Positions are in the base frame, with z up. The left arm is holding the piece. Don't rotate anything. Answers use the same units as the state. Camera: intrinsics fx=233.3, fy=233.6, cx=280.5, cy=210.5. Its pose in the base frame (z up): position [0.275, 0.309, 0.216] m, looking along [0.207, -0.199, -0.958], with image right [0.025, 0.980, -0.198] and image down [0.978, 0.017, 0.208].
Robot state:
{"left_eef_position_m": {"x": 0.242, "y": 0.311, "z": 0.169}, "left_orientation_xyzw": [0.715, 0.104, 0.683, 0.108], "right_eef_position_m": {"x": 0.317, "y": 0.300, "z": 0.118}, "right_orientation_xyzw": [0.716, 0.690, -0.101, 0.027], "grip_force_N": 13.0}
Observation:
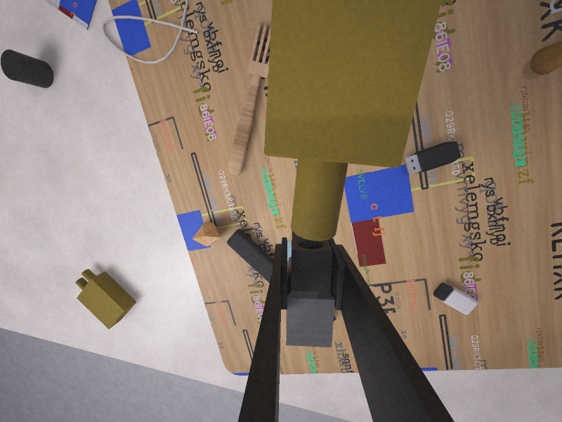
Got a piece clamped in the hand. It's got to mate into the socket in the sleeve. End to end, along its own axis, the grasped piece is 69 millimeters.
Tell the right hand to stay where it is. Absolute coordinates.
{"x": 0.317, "y": 0.300, "z": 0.118}
